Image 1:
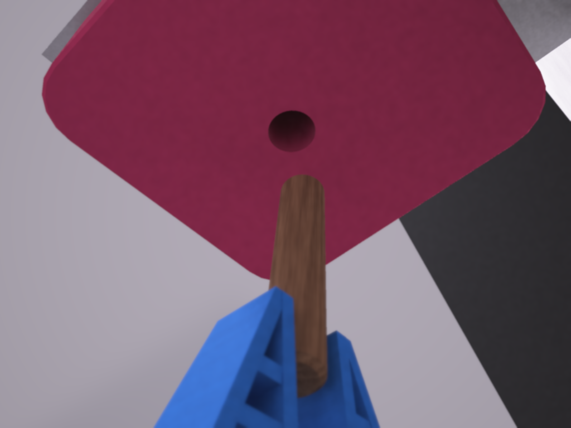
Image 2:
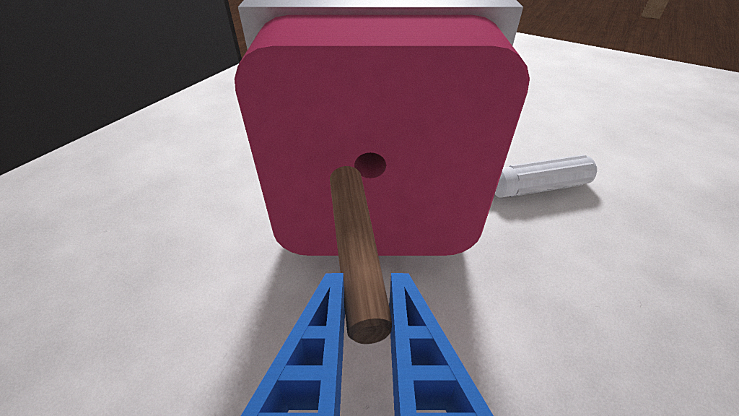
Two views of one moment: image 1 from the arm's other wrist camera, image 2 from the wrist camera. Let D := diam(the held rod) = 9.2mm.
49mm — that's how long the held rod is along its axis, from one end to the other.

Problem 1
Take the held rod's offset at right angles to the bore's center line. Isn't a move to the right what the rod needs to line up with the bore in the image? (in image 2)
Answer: Yes
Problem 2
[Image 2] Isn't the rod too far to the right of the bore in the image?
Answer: No
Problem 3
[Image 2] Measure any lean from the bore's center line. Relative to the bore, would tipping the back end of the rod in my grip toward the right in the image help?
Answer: No
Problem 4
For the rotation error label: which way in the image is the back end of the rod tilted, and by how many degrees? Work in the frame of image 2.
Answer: Right, 8°
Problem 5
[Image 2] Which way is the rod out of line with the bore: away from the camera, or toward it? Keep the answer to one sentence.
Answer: It is out of line toward the camera.
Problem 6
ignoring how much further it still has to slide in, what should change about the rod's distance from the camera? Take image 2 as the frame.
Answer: make it farther
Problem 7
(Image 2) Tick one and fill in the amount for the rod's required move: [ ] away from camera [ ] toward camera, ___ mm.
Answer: Away from camera, 3.8 mm
